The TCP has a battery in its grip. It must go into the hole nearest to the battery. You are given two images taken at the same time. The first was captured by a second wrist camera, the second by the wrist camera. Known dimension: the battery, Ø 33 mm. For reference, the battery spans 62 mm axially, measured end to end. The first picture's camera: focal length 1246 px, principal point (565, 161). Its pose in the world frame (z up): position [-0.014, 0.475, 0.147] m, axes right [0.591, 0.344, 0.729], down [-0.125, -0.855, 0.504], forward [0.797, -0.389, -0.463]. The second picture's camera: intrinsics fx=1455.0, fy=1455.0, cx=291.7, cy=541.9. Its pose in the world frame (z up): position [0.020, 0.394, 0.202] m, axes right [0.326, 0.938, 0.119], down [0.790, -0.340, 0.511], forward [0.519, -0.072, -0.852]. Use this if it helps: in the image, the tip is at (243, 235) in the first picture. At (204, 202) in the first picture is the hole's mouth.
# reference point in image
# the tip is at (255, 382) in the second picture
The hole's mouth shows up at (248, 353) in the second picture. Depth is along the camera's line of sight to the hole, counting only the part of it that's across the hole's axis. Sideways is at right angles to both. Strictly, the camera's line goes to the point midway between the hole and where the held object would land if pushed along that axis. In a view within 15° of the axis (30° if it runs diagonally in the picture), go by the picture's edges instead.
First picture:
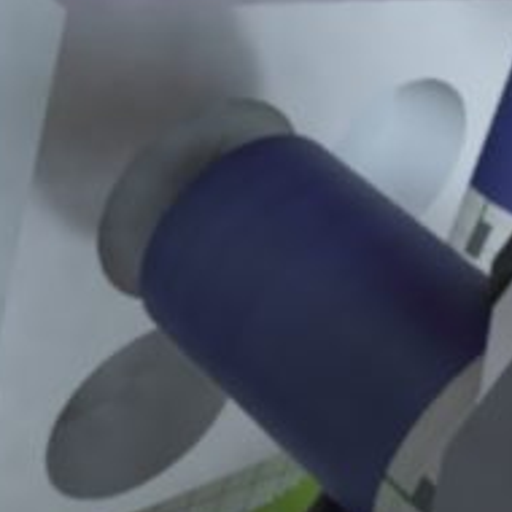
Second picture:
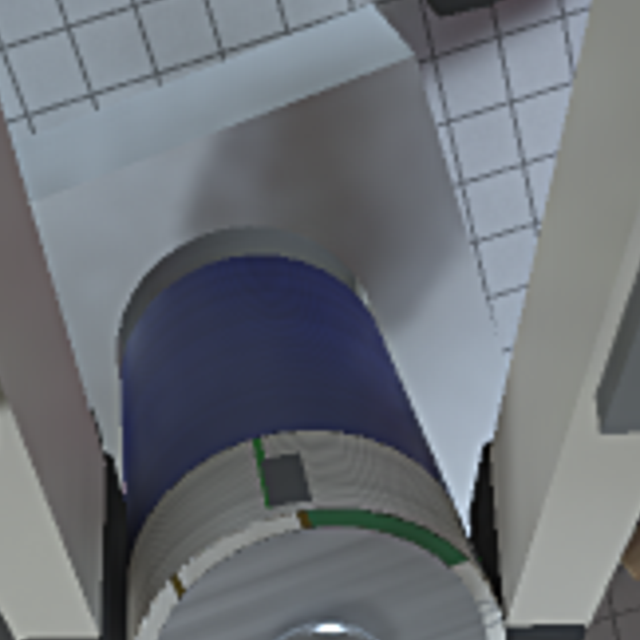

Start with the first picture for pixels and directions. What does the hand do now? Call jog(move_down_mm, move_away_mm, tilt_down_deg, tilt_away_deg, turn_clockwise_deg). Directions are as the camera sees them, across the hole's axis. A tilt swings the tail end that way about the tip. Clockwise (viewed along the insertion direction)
jog(0.0, 0.0, 0, 0, 0)
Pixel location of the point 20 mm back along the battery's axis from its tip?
(336, 316)
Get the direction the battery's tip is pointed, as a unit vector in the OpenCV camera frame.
[-0.73, -0.51, 0.46]
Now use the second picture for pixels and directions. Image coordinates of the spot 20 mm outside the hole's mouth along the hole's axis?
(264, 422)
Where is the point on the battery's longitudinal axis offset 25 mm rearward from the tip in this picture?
(277, 478)
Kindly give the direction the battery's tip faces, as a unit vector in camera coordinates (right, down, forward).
[-0.12, -0.51, 0.85]
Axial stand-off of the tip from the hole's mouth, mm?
8.9 mm
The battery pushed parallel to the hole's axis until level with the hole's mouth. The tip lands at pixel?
(248, 353)
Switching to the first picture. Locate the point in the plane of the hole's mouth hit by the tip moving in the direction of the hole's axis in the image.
(204, 202)
